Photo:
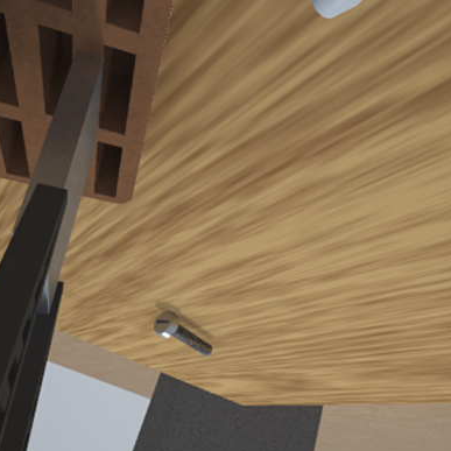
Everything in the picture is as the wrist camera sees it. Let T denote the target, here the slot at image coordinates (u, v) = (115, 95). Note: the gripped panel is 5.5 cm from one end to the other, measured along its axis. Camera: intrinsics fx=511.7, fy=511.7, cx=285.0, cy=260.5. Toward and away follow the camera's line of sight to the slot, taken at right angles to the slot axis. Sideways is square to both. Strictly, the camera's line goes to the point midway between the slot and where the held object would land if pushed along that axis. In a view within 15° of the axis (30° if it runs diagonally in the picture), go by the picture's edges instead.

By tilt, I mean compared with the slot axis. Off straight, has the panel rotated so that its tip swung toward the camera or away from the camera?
Away from the camera

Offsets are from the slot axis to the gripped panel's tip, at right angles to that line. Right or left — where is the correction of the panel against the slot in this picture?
Right

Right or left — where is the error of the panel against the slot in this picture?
Left

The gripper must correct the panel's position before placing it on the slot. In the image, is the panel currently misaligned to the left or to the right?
To the left
